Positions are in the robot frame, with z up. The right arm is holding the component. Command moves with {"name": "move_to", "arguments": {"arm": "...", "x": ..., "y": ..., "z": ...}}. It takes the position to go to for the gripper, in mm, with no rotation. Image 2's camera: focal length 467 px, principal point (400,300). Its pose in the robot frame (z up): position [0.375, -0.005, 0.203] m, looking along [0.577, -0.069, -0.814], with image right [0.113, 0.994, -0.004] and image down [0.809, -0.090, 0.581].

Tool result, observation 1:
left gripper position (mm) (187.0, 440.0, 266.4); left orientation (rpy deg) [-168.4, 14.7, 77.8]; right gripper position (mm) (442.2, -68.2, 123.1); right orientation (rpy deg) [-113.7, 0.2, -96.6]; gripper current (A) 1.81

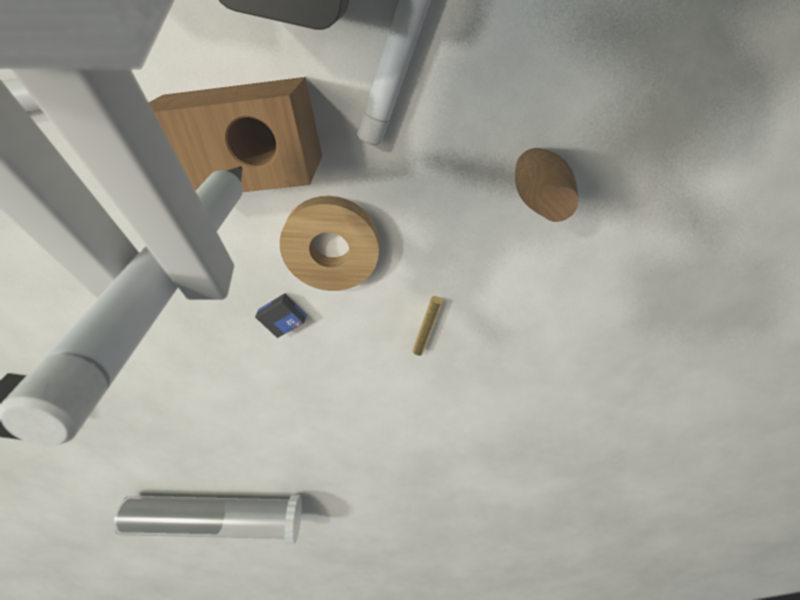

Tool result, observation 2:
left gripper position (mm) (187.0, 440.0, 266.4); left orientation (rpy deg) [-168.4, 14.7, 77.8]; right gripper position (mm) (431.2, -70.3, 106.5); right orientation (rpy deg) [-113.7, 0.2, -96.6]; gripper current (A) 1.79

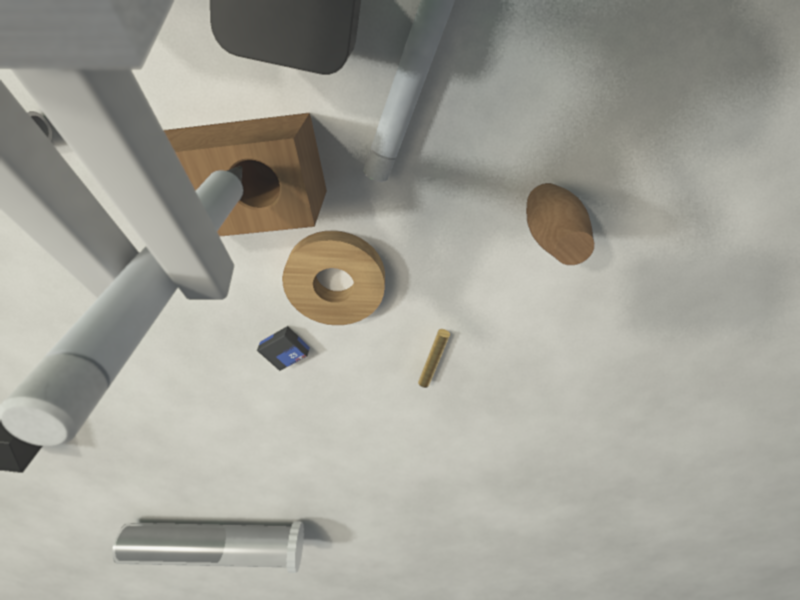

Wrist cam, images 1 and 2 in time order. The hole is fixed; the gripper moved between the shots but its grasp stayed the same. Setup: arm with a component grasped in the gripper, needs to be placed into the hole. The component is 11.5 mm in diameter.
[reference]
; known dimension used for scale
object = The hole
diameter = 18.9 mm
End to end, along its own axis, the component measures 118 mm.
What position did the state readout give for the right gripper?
(431.2, -70.3, 106.5)

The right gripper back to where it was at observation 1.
{"name": "move_to", "arguments": {"arm": "right", "x": 442.2, "y": -68.2, "z": 123.1}}
